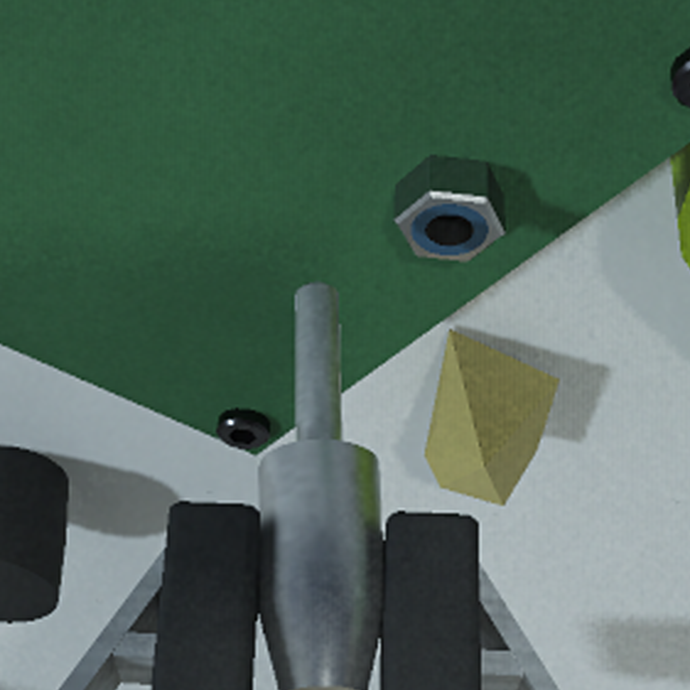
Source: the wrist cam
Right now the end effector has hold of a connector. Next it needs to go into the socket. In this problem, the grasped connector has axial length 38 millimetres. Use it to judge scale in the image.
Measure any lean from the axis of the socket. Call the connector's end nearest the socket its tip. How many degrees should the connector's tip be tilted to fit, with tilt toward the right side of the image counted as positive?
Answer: 4.6°

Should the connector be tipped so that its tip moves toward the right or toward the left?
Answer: Its tip should move toward the right.

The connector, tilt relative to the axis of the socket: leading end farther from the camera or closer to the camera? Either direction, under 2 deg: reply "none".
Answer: Closer

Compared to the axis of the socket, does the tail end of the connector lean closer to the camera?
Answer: No

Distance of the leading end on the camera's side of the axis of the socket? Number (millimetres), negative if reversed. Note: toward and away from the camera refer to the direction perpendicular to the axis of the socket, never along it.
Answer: 4.4

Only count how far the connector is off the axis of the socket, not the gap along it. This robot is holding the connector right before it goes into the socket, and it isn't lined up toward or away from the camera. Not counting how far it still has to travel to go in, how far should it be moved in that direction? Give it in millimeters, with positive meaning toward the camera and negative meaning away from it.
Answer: -4.4 mm
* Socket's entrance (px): [449, 230]
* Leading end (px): [316, 289]
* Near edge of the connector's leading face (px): [316, 281]
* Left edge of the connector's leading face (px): [301, 290]
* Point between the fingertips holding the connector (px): [322, 529]
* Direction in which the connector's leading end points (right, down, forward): [0.00, -0.86, 0.52]
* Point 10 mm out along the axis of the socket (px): [448, 309]
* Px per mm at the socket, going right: 10.2
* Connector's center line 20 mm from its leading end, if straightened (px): [300, 475]
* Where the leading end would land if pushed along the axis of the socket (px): [325, 194]
